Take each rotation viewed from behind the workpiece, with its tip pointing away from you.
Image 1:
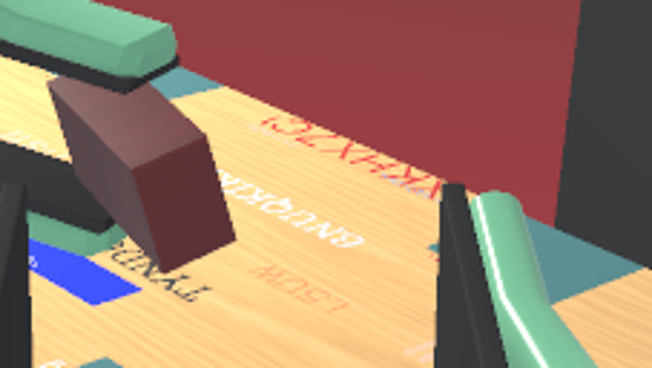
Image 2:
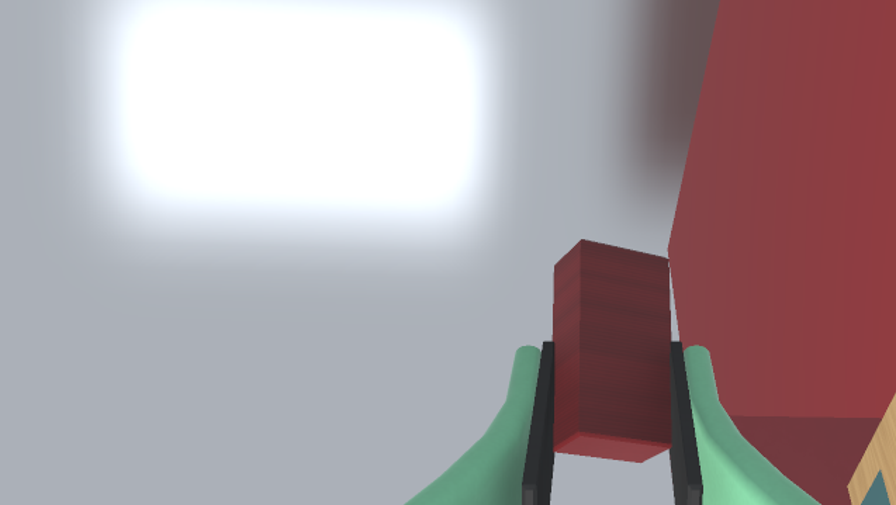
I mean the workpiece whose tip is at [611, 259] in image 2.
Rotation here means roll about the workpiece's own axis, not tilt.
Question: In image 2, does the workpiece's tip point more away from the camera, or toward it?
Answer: Away
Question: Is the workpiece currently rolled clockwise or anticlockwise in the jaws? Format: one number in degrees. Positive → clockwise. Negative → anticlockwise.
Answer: +26
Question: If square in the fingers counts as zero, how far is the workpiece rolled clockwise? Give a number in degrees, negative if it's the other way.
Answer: +26
